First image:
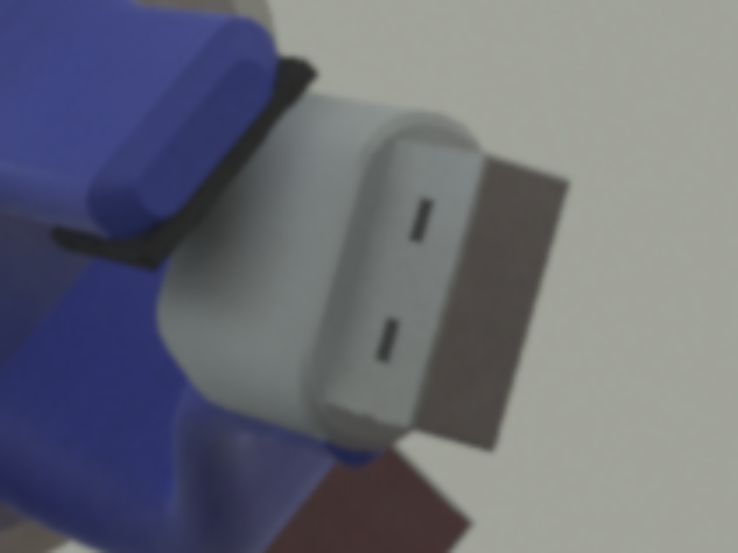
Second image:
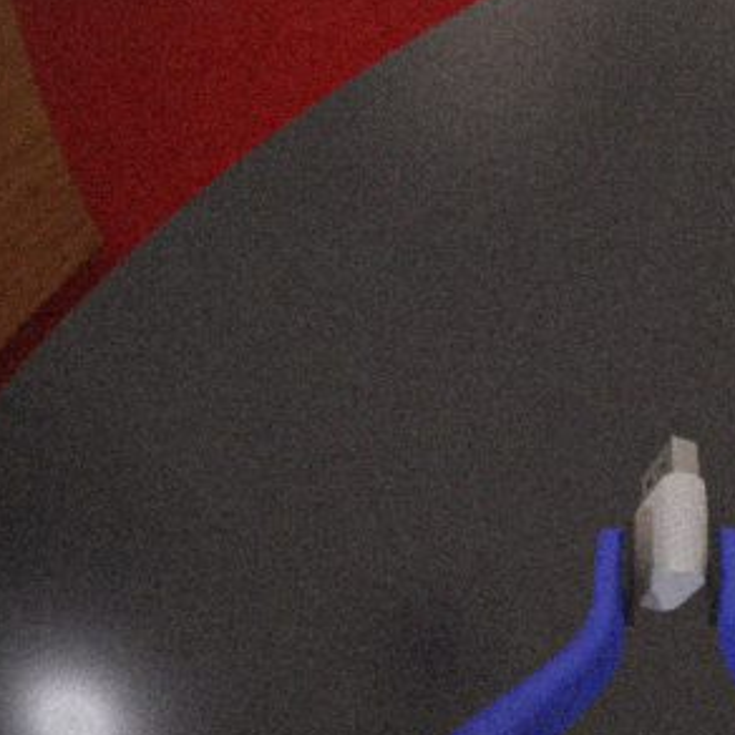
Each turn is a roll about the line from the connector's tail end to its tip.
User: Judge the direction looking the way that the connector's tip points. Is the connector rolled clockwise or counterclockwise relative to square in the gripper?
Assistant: Clockwise
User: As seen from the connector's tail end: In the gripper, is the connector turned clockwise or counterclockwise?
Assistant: Clockwise
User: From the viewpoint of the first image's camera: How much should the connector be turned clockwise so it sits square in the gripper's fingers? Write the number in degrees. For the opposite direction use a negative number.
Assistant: 26
